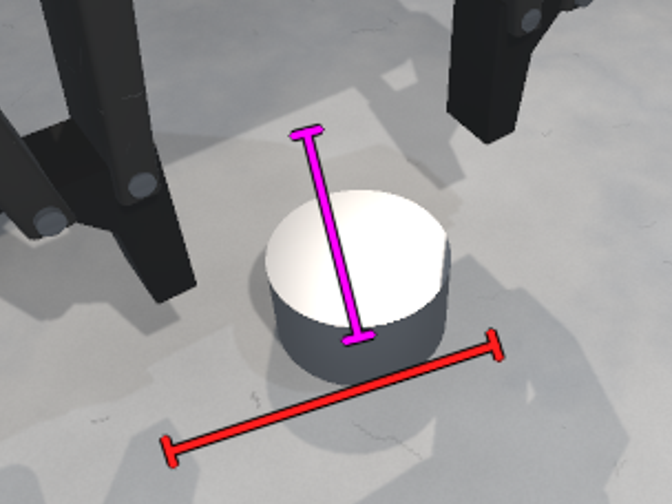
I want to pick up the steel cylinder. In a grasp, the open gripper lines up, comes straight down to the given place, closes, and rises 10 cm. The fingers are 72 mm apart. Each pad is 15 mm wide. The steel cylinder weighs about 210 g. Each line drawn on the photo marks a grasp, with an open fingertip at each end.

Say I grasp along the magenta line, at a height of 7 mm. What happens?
A finger hits the steel cylinder on the way in.
